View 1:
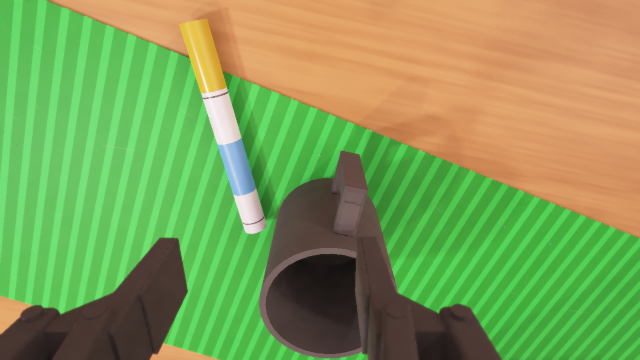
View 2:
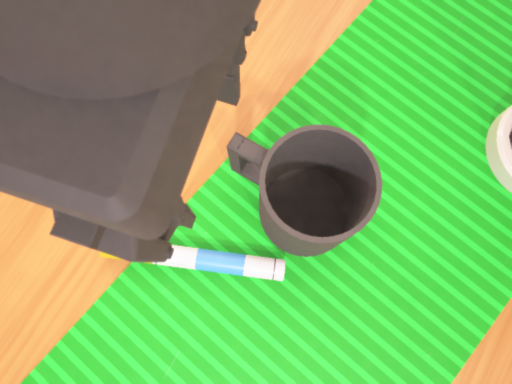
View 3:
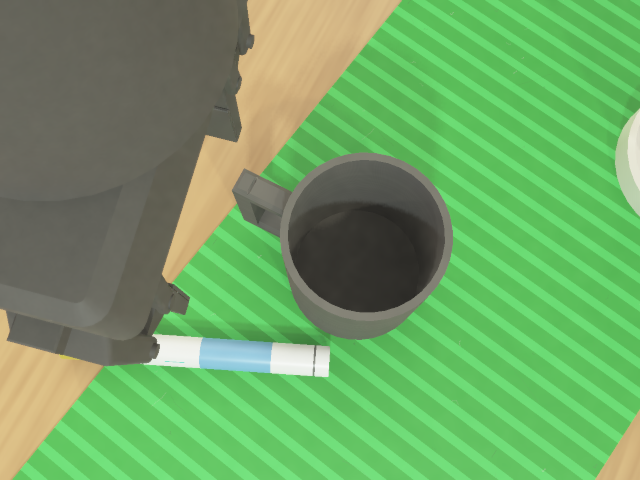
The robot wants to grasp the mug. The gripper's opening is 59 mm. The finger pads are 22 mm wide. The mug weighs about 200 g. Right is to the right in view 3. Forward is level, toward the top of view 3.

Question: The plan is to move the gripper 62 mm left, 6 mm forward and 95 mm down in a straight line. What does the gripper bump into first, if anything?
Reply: Nothing
